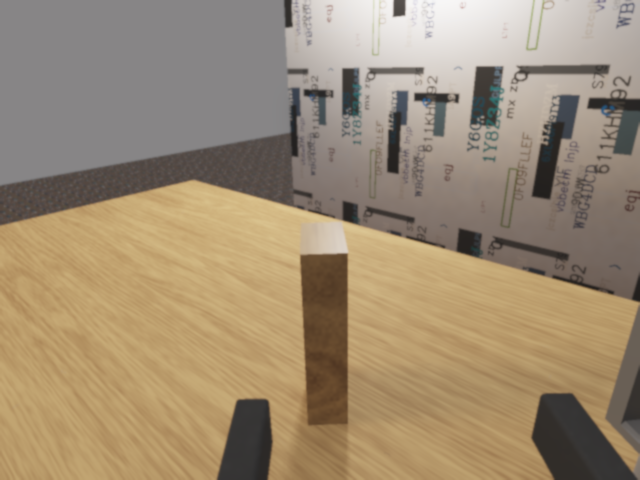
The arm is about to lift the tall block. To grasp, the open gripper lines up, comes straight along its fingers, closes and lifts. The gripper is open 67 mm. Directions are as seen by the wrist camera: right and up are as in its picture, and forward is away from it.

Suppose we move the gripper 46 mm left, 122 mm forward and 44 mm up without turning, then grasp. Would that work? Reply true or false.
false
